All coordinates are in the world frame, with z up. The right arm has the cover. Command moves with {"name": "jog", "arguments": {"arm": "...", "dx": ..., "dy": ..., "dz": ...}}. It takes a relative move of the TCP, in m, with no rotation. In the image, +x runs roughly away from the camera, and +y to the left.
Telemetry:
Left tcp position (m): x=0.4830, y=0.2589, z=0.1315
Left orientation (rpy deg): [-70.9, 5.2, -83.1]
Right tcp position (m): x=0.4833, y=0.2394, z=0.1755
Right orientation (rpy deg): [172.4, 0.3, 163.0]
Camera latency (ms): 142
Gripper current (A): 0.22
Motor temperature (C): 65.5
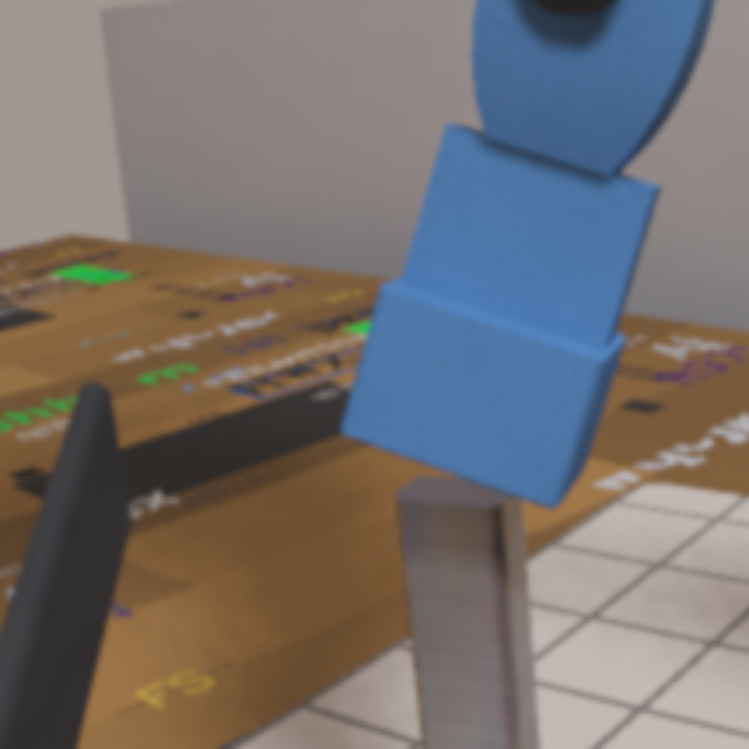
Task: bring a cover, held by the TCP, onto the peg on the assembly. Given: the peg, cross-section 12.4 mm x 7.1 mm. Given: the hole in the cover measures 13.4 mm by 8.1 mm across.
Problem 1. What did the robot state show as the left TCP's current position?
x=0.4830, y=0.2589, z=0.1315
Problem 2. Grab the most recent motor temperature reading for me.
65.5 C
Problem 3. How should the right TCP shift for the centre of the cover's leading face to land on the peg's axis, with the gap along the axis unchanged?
{"name": "jog", "arguments": {"arm": "right", "dx": 0.0040, "dy": 0.0018, "dz": 0.0000}}
